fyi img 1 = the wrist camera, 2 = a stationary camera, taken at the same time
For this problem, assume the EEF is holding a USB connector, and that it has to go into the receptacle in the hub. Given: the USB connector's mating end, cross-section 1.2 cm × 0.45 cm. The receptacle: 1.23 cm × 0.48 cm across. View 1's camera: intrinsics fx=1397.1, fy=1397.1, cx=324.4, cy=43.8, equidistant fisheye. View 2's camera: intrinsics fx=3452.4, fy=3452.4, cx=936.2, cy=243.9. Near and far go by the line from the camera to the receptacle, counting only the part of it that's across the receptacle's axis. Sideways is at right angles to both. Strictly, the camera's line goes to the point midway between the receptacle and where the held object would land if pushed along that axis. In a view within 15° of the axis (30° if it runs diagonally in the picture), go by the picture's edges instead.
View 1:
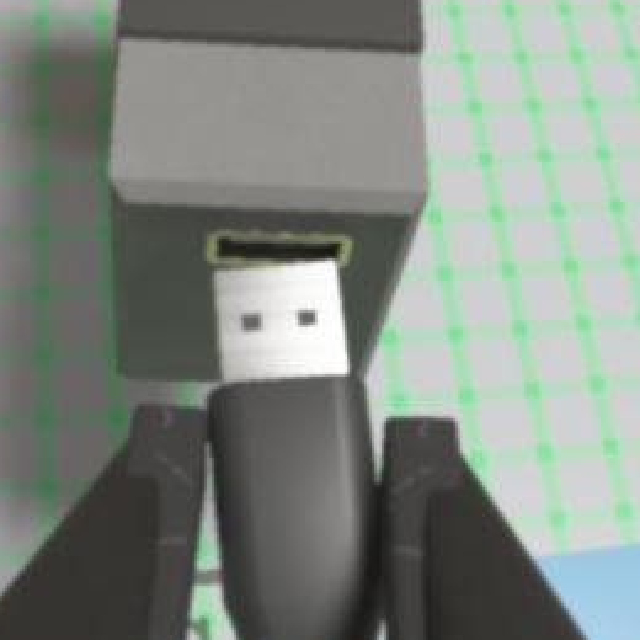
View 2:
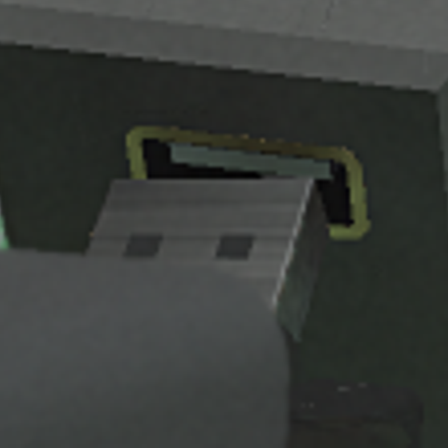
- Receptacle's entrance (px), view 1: (278, 250)
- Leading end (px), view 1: (273, 272)
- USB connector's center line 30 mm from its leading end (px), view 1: (304, 576)
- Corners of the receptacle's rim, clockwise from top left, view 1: (217, 235), (343, 240), (337, 263), (215, 259)
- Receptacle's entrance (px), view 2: (247, 182)
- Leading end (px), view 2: (221, 204)
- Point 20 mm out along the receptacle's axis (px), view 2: (122, 405)
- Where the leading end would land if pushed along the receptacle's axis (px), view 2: (238, 175)
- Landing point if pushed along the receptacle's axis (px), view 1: (273, 247)
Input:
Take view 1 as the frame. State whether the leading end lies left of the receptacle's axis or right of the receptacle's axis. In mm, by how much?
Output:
Left, 0.5 mm
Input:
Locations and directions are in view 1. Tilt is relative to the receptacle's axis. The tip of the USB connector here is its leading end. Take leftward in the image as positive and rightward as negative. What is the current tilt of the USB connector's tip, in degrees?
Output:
5°
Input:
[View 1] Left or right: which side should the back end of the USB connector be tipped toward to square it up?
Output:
Left
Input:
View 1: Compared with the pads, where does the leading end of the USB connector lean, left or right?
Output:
Left
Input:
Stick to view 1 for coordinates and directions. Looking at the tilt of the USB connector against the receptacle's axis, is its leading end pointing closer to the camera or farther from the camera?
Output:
Closer
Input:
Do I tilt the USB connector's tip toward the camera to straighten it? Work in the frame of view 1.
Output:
No.
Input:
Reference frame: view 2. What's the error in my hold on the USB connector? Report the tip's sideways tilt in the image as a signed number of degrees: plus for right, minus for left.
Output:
-8°
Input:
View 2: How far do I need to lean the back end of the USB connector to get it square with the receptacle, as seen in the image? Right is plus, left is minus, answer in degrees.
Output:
-8°
